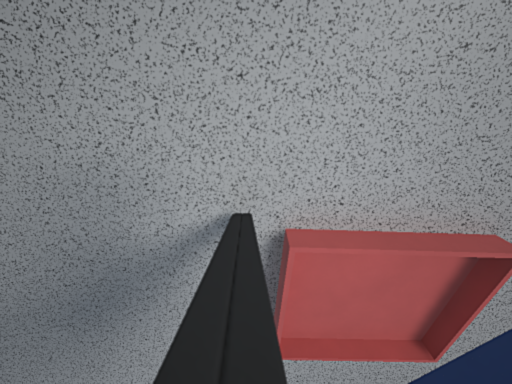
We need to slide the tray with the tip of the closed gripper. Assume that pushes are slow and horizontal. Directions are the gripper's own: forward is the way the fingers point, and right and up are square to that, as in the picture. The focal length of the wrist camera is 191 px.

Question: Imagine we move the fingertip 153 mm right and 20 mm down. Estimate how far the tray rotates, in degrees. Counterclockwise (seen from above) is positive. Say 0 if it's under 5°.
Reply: 0

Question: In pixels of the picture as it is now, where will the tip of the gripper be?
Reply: [459, 235]
